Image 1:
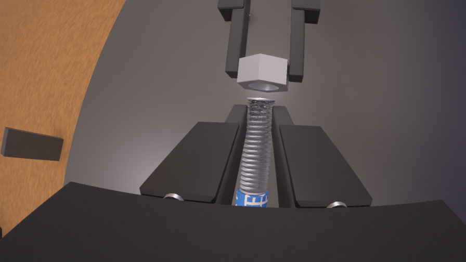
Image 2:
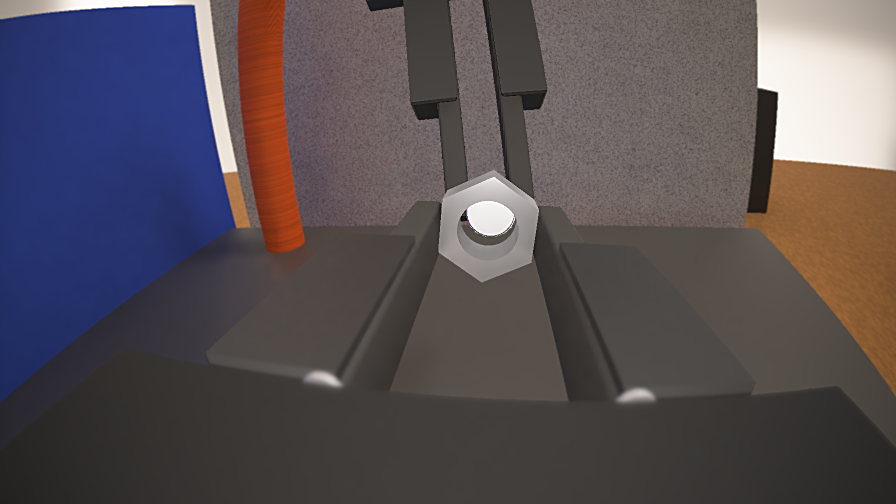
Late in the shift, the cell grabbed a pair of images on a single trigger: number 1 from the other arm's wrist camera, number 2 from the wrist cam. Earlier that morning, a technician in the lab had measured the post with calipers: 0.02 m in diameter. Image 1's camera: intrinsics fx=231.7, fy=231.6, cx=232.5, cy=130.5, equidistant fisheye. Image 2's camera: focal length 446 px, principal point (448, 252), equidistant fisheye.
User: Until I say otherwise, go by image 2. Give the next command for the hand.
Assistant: Tilt the held part's back end 7.4° toward the top of the picture, pivoting on its leading end. Shift the held part 0.8 mm to the right and 1.6 mm toward the top of the picture. Then slide it straight on.
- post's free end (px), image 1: (261, 98)
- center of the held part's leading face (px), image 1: (263, 87)
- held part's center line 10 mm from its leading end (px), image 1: (264, 72)
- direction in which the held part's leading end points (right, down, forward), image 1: [-0.10, 0.99, -0.02]
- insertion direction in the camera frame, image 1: [-0.07, 0.99, 0.11]
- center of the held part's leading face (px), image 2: (488, 219)
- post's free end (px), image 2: (490, 212)
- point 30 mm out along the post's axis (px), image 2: (490, 222)
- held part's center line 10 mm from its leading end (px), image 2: (488, 226)
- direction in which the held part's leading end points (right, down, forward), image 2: [0.10, -0.31, 0.94]
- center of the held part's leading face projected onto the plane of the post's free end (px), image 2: (488, 216)
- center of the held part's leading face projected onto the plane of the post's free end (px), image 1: (262, 98)

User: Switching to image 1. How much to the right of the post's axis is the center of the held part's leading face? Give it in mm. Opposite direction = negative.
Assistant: 1.0

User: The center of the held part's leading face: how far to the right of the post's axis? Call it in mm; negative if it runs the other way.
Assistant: 1.0
